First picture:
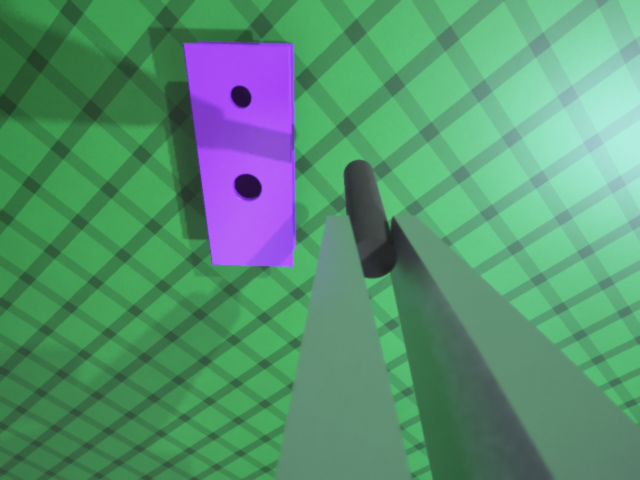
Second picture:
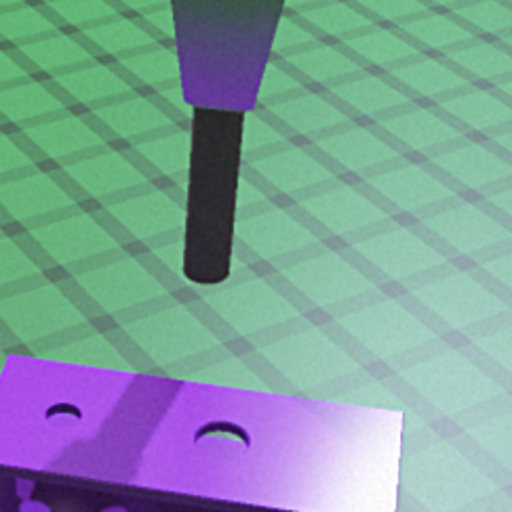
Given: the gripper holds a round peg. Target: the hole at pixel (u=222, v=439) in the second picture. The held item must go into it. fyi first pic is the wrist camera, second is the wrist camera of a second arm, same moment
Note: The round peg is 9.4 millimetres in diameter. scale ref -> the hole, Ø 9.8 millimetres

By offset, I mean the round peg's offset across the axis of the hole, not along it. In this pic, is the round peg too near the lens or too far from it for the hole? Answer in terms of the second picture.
Too far

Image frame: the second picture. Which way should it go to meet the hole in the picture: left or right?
Right
